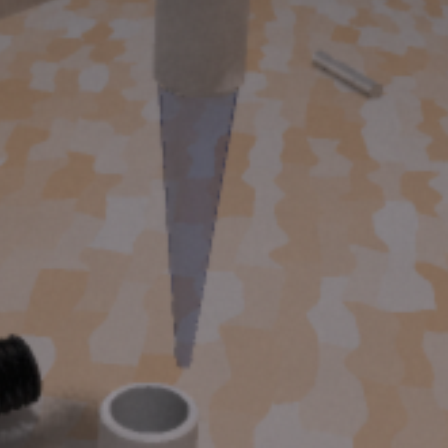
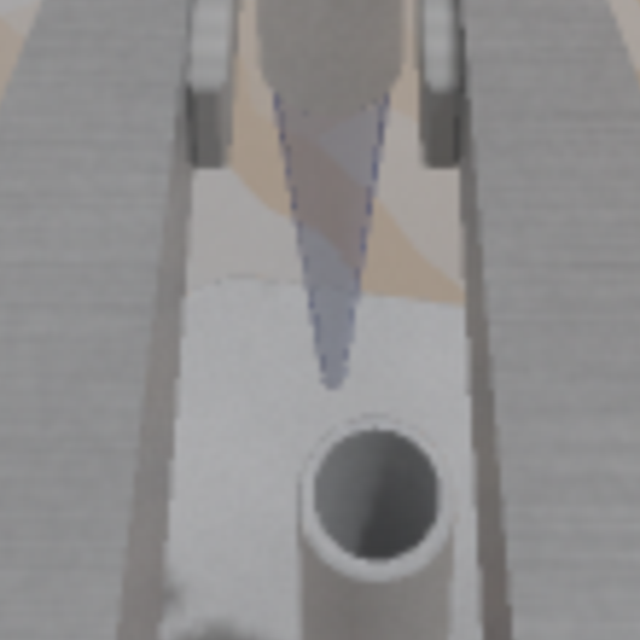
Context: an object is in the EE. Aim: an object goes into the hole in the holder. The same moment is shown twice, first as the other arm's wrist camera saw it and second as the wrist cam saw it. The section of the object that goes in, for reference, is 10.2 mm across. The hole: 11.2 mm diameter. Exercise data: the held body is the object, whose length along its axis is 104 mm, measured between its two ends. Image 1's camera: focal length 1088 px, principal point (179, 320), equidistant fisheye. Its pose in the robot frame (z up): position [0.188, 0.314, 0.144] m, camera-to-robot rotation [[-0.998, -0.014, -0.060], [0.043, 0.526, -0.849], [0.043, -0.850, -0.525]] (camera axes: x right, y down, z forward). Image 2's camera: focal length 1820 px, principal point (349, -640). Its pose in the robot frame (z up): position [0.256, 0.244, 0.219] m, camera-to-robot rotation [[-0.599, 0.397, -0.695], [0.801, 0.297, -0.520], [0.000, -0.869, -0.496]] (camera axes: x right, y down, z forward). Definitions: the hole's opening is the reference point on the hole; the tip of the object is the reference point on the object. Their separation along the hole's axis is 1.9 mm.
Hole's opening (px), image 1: (149, 409)
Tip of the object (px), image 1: (183, 364)
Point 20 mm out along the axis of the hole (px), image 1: (153, 284)
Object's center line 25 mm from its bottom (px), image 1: (191, 209)
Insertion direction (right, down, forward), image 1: [-0.04, 0.85, 0.52]
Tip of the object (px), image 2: (333, 378)
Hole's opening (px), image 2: (376, 493)
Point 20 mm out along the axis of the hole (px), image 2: (378, 356)
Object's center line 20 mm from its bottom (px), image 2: (332, 240)
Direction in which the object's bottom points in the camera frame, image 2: [0.00, 0.87, 0.50]
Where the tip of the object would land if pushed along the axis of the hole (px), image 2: (333, 389)
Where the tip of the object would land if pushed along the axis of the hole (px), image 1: (182, 374)
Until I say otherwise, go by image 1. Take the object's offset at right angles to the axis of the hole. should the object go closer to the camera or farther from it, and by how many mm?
closer to the camera, 9 mm
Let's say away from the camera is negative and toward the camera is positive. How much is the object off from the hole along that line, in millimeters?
-9 mm
